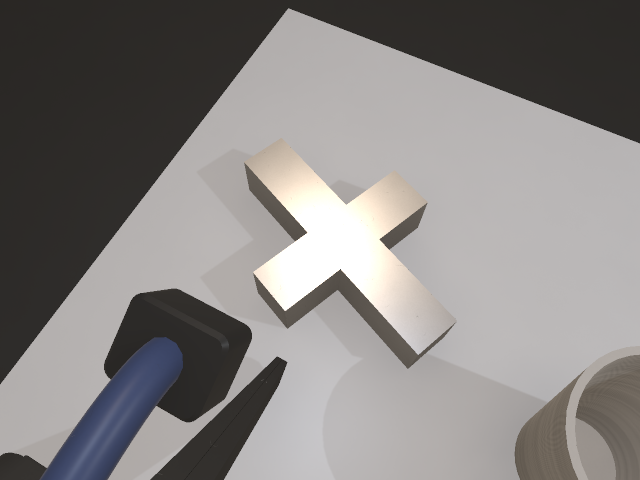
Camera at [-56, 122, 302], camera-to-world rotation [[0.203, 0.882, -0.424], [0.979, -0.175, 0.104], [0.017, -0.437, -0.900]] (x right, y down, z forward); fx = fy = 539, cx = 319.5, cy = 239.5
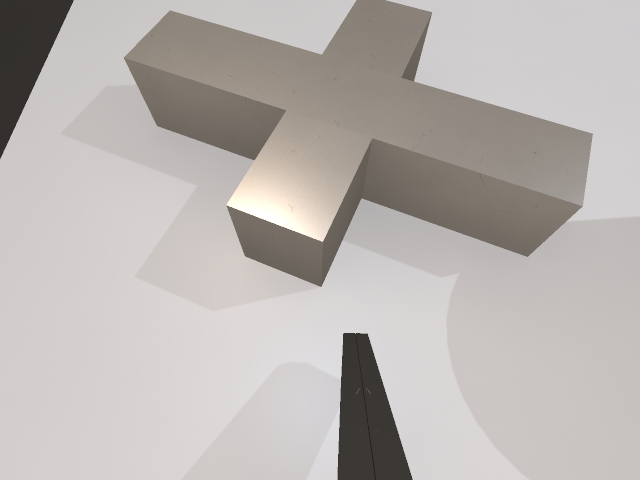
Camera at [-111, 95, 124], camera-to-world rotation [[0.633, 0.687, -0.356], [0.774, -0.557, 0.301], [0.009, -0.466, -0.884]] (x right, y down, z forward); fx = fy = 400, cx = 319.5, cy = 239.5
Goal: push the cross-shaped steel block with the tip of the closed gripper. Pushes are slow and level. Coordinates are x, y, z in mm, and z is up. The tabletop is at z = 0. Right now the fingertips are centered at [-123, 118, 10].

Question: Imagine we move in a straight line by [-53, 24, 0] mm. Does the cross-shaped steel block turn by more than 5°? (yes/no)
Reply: yes

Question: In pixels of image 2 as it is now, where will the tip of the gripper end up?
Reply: [303, 188]

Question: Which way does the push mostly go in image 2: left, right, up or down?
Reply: up

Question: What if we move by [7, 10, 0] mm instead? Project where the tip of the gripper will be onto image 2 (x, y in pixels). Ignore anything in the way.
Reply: [396, 352]

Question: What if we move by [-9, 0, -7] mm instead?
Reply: [330, 334]
